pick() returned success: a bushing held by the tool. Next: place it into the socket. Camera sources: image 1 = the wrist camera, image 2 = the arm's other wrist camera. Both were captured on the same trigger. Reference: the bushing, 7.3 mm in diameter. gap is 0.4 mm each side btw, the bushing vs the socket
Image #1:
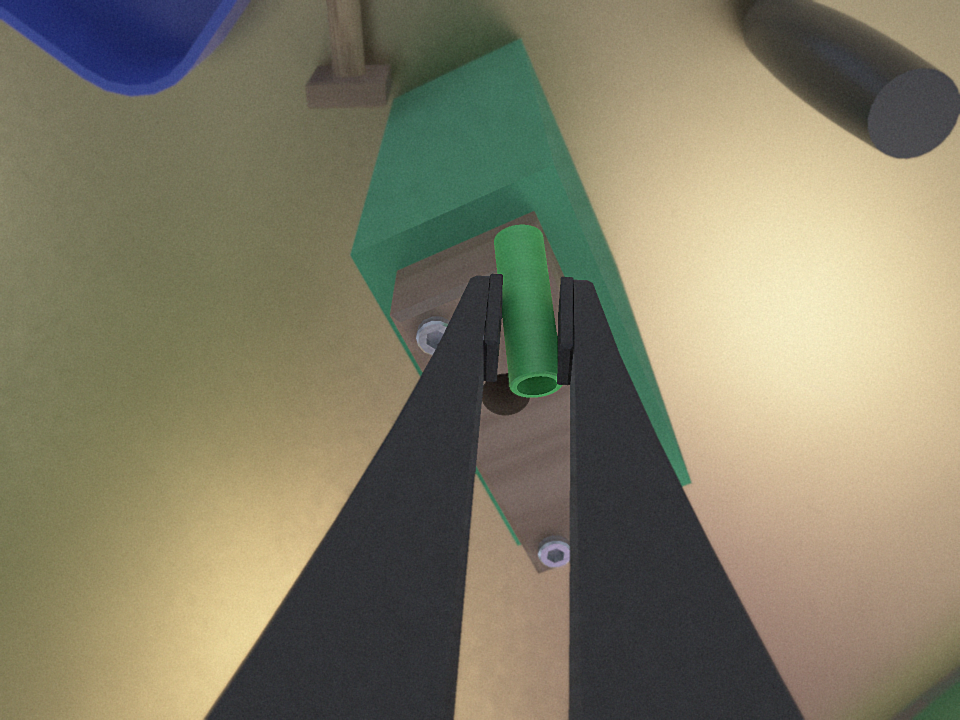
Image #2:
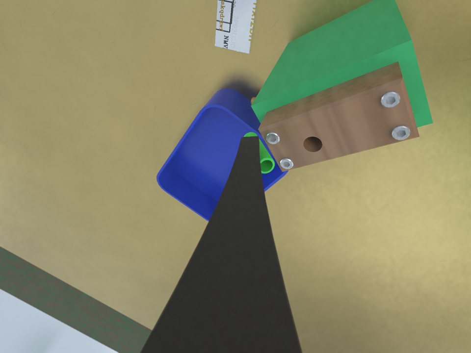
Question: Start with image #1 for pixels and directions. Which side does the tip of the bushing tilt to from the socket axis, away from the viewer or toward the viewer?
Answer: toward
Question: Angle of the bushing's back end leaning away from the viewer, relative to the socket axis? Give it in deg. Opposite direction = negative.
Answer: 31
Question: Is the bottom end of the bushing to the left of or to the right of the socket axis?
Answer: right
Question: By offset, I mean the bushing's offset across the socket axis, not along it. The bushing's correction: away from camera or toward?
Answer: Away from the camera.
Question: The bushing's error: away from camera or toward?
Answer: Toward the camera.
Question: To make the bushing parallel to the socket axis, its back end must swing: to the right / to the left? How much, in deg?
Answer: left, 1 deg
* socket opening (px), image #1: [505, 394]
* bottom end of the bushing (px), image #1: [518, 239]
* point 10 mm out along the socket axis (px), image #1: [508, 428]
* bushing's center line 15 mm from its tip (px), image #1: [529, 327]
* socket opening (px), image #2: [312, 144]
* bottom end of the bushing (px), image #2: [250, 139]
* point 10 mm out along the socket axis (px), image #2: [309, 157]
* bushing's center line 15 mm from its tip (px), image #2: [259, 154]
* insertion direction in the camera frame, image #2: [0.31, -0.61, 0.73]
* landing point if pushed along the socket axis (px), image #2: [251, 137]
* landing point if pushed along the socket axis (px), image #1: [517, 234]
